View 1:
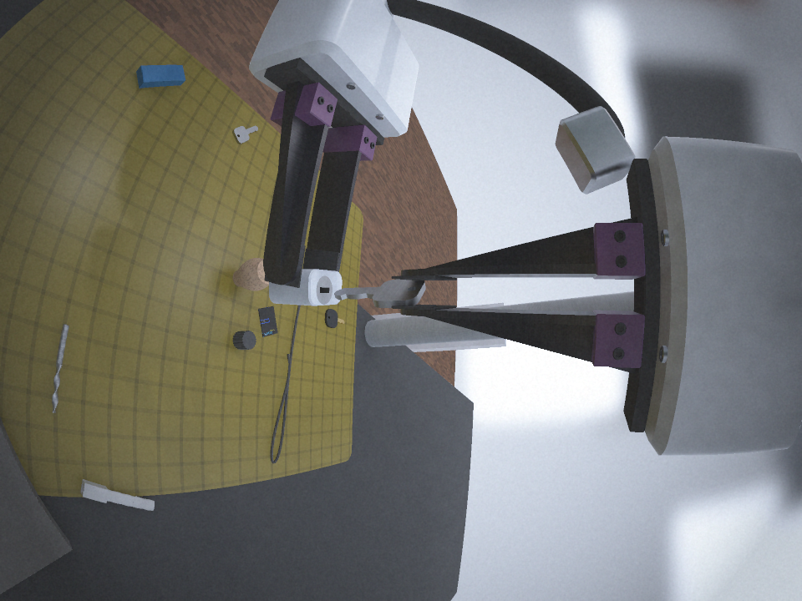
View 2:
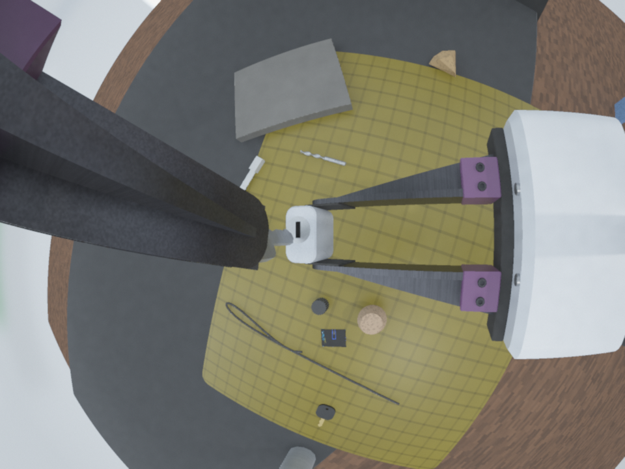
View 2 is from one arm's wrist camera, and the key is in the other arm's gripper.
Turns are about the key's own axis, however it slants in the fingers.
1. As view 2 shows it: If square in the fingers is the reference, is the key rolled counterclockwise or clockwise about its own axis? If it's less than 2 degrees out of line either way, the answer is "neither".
counterclockwise

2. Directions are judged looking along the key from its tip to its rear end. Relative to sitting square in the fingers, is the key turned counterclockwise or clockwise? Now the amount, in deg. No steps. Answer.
clockwise, 28 degrees

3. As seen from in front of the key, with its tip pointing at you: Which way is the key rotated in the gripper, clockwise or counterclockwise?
clockwise

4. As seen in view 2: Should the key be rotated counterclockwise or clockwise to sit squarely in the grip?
clockwise

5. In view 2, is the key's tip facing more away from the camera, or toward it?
away
